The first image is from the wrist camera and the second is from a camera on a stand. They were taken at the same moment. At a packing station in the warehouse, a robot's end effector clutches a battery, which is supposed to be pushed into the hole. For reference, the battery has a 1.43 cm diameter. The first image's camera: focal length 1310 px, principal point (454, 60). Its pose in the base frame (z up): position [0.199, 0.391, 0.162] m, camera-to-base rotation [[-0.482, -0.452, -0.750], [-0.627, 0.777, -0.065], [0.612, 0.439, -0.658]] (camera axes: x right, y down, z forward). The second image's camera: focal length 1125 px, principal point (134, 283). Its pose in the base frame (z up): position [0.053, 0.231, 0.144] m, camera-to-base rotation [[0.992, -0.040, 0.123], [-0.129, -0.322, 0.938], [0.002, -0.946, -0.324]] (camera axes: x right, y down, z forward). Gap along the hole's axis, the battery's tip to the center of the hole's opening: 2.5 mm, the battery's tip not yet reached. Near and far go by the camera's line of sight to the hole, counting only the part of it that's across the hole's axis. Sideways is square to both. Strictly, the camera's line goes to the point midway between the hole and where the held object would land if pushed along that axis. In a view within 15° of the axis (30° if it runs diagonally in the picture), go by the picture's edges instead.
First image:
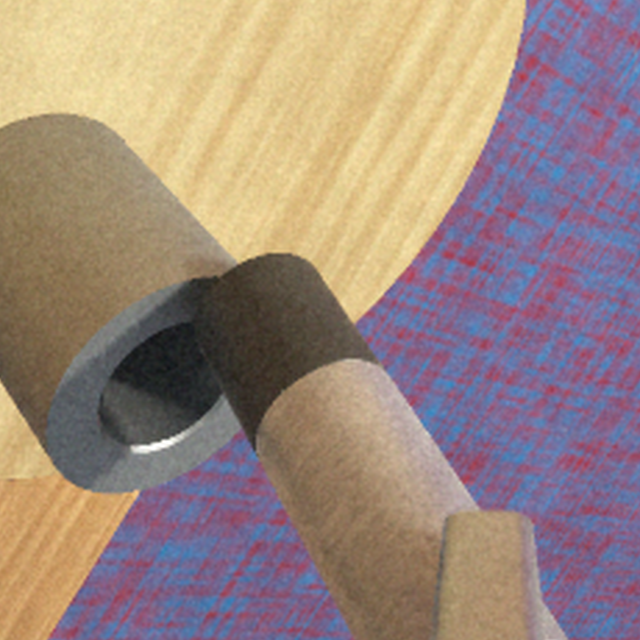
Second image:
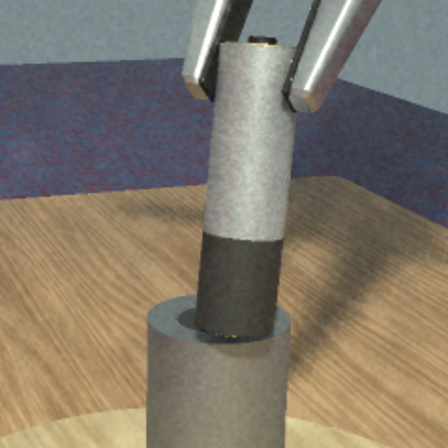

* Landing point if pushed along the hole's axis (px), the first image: (245, 293)
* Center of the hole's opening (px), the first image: (171, 386)

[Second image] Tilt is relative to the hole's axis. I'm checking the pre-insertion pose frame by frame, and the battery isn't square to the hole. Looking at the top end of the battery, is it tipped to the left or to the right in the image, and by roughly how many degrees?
To the right, about 4°

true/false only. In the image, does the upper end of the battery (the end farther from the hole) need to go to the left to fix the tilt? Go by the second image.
true
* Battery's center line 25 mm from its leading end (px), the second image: (247, 190)

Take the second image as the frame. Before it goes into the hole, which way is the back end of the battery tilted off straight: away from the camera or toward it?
The back end is tilted 8° away from the camera.

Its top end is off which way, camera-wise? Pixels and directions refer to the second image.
Away from the camera.
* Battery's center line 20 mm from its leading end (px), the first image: (338, 440)
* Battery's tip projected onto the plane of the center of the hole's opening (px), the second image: (233, 341)
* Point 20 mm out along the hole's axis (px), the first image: (270, 514)
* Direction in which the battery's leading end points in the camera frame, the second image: [-0.08, 0.98, 0.20]
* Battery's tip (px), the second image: (233, 328)

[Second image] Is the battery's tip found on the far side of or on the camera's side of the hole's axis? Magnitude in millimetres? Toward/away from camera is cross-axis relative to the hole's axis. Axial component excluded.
12.0 mm to the camera's side

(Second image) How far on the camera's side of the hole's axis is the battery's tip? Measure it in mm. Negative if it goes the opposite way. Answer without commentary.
12.0
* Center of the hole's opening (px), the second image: (218, 317)
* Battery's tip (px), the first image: (257, 306)
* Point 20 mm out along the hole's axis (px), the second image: (221, 216)
